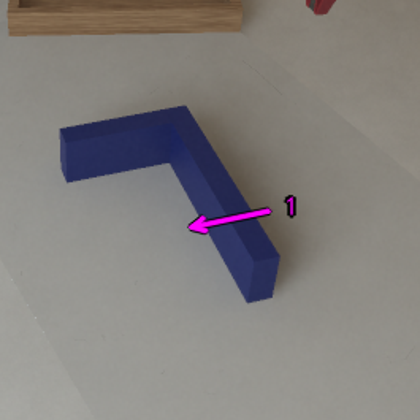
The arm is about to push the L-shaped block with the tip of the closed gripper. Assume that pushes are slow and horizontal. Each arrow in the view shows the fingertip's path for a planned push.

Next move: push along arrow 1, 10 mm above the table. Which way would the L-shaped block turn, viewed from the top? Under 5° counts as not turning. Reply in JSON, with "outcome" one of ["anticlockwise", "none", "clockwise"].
{"outcome": "clockwise"}
